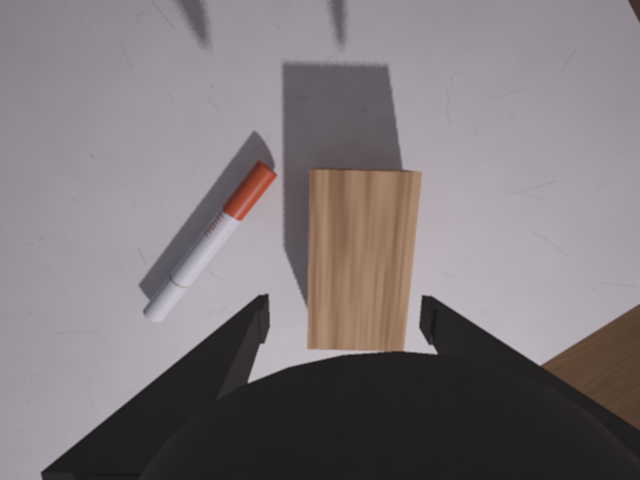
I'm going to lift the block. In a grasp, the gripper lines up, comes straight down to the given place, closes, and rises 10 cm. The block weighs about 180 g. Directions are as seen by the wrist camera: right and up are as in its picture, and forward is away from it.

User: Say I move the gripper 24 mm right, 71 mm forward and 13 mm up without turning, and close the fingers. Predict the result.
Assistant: A finger hits the block on the way in.

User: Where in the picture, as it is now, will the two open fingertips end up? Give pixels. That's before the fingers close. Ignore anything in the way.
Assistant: (322, 267) and (422, 268)

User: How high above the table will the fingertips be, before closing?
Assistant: 22 mm
